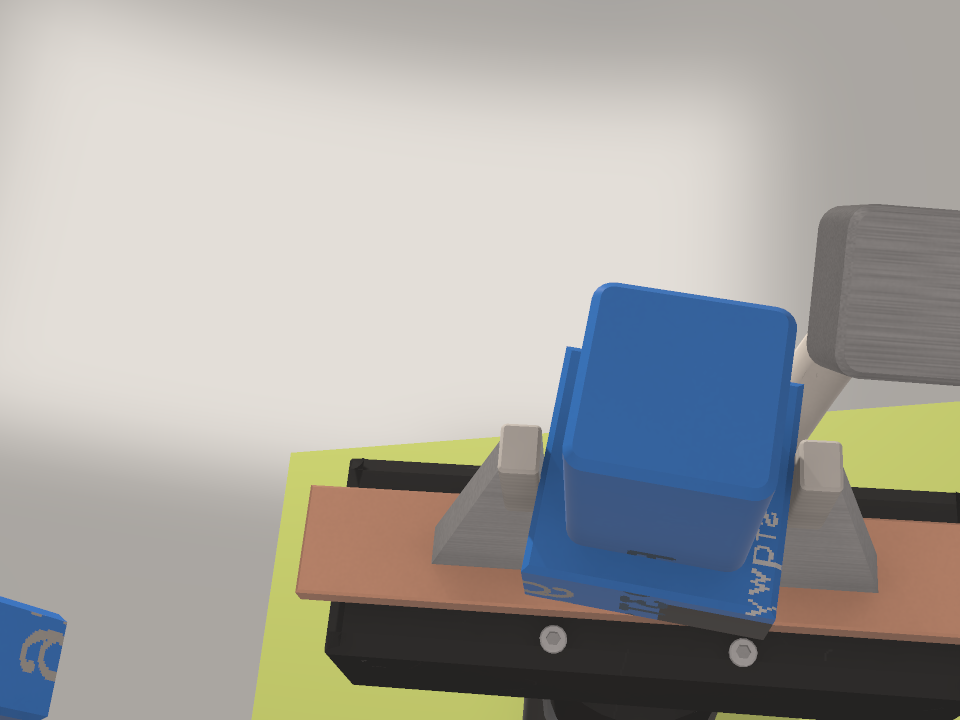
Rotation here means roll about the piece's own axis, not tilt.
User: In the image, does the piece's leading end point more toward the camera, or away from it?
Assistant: toward
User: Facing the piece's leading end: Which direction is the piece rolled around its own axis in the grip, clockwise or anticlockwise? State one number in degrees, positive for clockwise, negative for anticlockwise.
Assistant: +7.1
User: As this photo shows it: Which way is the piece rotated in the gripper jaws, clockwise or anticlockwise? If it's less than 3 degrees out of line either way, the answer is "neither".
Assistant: clockwise
